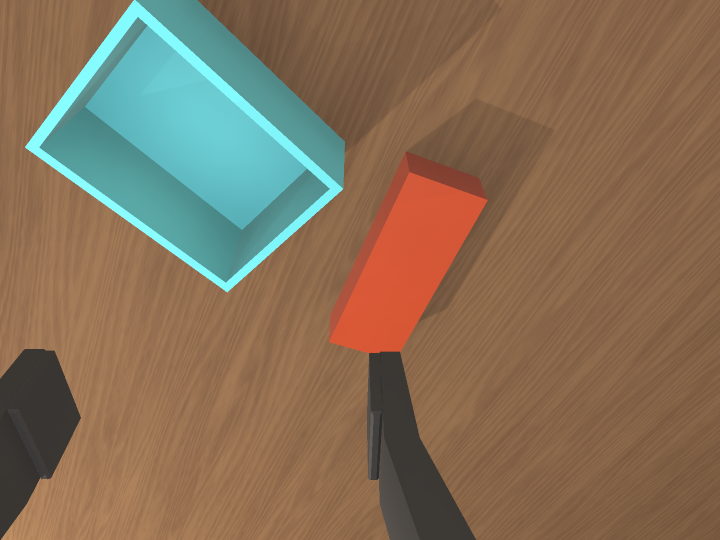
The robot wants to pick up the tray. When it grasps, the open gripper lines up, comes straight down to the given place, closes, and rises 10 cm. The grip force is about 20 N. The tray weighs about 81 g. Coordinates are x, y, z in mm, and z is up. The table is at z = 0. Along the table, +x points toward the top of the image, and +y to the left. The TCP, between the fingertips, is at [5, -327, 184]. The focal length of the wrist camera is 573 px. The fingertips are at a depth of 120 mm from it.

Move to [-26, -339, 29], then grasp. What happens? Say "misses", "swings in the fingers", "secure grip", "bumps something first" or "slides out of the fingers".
secure grip

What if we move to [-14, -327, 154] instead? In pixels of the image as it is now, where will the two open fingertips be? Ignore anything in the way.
[135, 350] and [365, 352]

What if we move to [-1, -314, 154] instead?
[72, 314] and [314, 316]

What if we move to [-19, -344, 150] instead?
[204, 354] and [425, 356]

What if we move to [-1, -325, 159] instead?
[108, 327] and [356, 329]

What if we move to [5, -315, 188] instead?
[4, 396] and [311, 398]

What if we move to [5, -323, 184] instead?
[51, 384] and [349, 386]

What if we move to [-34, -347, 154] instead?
[221, 402] and [435, 404]

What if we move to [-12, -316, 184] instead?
[45, 437] and [321, 439]
